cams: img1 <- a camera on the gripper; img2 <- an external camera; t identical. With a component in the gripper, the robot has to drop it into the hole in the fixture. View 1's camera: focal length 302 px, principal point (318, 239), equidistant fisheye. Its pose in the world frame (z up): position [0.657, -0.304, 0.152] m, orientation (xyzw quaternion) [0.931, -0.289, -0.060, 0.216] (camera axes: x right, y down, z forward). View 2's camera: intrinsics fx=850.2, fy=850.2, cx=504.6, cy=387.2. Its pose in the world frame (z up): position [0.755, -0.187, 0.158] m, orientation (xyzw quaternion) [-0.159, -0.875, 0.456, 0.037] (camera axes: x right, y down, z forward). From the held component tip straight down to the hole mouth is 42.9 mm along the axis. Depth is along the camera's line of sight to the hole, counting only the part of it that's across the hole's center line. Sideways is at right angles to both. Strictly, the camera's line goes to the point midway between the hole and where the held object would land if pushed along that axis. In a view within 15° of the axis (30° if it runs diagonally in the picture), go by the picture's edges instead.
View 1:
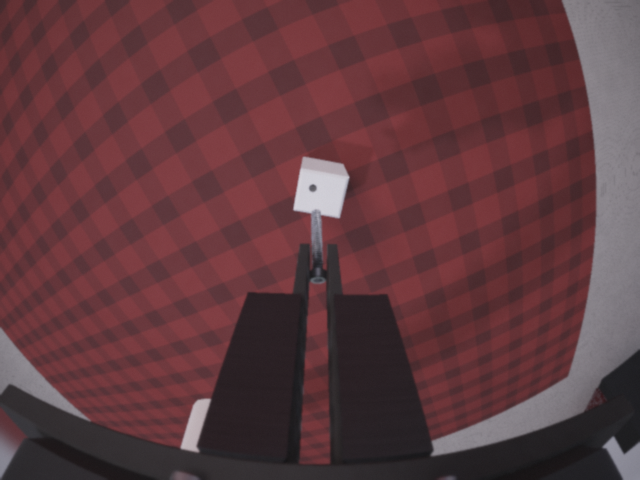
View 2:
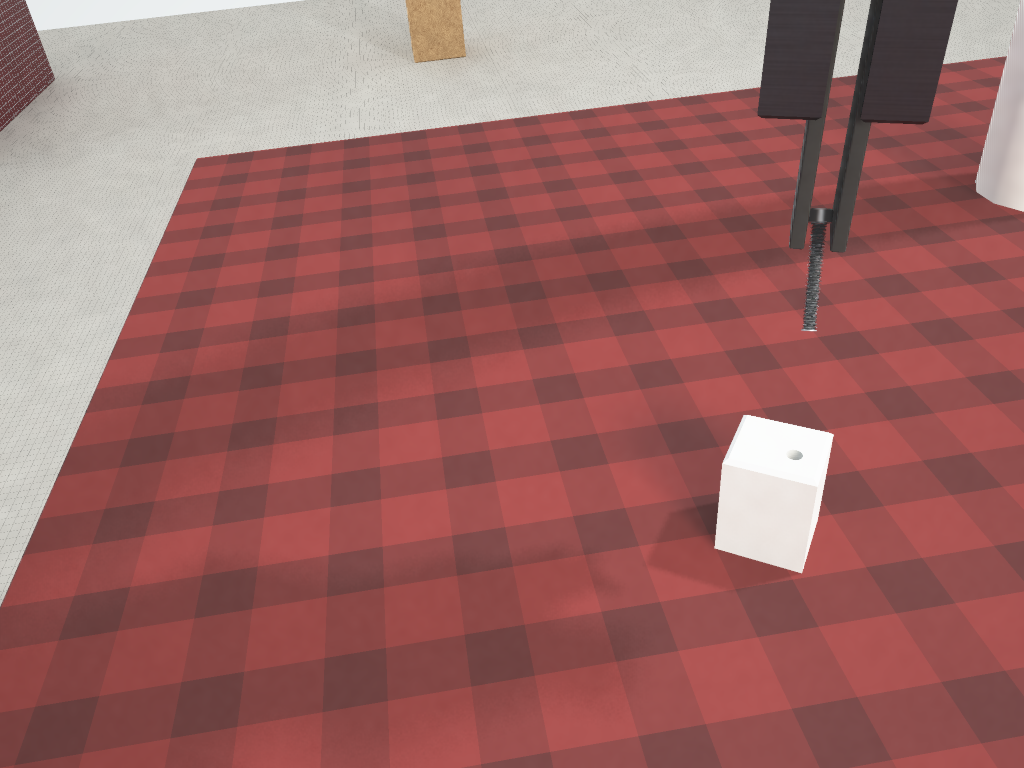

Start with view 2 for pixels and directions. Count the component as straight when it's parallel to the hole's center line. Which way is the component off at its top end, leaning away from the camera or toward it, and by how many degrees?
Away from the camera, 31°
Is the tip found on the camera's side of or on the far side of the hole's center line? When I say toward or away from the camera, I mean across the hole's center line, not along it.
camera's side
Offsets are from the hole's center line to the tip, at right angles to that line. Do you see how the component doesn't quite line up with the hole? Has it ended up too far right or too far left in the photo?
It's ended up too far left.
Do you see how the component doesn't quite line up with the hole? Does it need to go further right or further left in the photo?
It needs to go further right.
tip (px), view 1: (316, 211)
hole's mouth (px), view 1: (312, 188)
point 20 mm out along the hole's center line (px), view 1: (312, 199)
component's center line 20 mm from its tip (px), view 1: (317, 254)
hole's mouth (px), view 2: (794, 454)
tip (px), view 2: (808, 331)
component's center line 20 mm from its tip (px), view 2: (816, 251)
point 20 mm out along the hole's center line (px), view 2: (803, 398)
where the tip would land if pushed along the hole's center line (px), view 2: (789, 460)
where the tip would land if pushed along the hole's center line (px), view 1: (315, 183)
